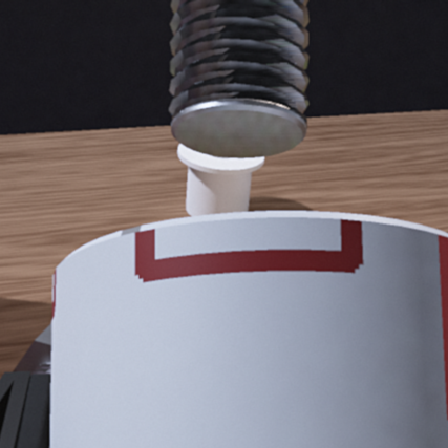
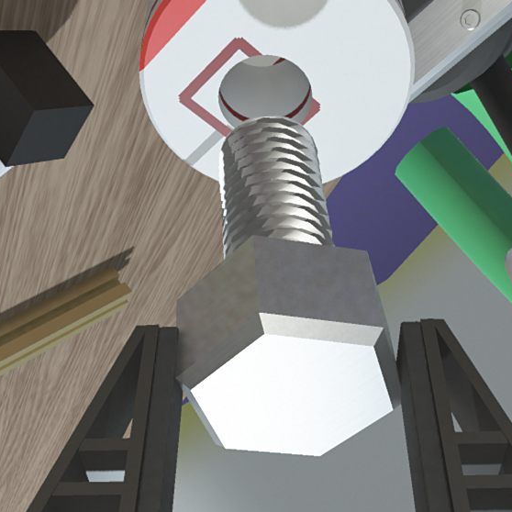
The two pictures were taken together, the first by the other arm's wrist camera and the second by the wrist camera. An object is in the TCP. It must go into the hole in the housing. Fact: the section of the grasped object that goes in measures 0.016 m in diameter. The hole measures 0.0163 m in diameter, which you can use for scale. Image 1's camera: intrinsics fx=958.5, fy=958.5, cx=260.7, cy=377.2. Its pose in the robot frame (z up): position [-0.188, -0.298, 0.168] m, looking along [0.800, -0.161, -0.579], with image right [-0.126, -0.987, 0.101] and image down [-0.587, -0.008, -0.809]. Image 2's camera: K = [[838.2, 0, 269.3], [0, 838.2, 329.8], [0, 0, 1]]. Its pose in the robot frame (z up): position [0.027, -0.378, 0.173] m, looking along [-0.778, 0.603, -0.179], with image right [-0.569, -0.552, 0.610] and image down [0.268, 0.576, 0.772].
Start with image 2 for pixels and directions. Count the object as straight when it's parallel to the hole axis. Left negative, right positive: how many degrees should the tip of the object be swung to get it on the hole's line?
2°

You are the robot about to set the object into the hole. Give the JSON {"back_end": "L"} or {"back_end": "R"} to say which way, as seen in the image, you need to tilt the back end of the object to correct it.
{"back_end": "L"}

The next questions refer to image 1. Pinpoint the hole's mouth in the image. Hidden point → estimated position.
[240, 278]

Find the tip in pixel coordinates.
[238, 135]

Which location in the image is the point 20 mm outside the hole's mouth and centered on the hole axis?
[238, 107]

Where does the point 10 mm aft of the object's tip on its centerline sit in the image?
[239, 52]

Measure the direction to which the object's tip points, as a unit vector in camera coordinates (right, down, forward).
[-0.01, 0.99, -0.13]

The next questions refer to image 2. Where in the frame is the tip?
[268, 154]

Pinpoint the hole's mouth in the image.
[265, 98]

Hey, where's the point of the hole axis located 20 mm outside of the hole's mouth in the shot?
[268, 167]

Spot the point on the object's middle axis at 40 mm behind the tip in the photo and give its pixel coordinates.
[288, 340]

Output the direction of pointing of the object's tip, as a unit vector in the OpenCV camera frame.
[-0.07, -0.73, 0.68]

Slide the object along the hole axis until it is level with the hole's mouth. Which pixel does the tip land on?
[265, 98]

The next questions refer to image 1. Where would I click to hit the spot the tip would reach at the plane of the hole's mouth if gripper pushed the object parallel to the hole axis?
[240, 278]
